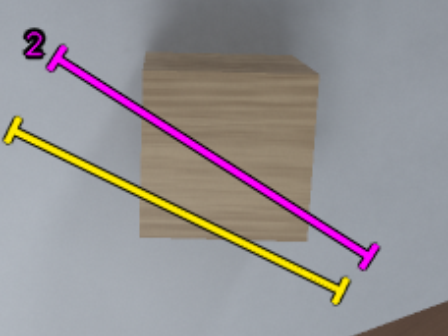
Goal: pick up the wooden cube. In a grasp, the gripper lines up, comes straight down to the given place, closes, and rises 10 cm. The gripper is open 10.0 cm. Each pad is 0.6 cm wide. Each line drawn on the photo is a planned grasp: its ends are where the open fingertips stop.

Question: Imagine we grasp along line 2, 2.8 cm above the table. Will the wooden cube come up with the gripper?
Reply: Yes.
